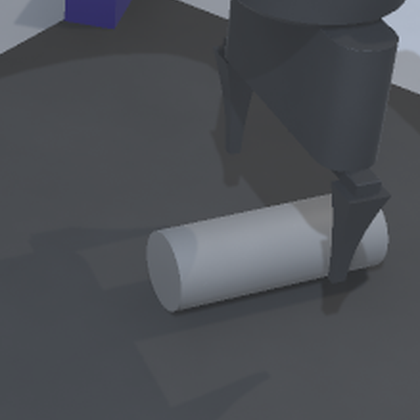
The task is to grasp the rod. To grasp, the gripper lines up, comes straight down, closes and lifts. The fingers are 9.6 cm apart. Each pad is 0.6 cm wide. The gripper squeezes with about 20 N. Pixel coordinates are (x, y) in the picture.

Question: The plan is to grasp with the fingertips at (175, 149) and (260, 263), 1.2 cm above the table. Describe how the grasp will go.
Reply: A finger hits the rod on the way in.
